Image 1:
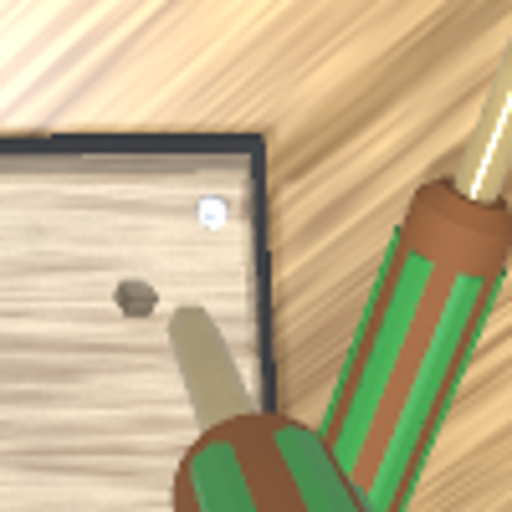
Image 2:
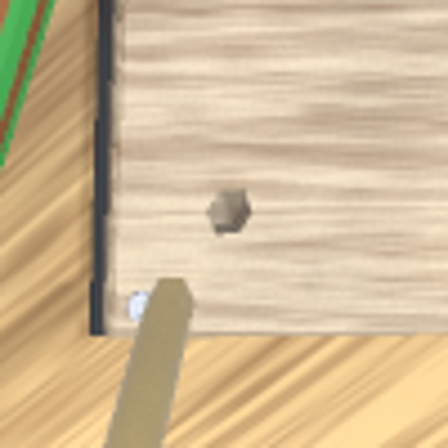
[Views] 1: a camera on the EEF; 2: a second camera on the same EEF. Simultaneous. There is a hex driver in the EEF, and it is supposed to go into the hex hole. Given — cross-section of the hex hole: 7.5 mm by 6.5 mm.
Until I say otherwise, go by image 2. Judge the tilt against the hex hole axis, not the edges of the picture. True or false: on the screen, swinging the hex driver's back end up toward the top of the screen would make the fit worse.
False
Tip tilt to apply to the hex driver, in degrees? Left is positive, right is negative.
+11°
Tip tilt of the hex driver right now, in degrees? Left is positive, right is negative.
-11°
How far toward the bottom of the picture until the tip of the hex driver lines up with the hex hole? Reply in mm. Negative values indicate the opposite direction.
-6.8
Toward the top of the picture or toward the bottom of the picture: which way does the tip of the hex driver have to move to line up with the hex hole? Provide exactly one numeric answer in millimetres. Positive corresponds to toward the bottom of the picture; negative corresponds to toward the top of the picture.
-6.8
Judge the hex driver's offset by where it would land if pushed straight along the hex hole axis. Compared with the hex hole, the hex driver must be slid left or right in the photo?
Right
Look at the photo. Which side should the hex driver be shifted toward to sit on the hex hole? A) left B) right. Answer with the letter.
B
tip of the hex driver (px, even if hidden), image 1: (190,325)
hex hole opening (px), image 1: (135,297)
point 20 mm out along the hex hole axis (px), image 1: (119,349)
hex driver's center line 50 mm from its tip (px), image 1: (233,432)
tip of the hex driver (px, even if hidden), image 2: (171,298)
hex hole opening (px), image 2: (229,211)
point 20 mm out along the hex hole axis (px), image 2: (248,237)
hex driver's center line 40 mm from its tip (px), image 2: (138,425)
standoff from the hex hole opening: 27.4 mm
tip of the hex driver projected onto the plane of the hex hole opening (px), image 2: (153,257)
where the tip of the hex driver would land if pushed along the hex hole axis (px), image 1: (206,256)
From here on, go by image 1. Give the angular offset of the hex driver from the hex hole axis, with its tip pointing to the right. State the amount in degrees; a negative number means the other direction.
-8
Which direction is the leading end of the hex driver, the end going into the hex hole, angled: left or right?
left
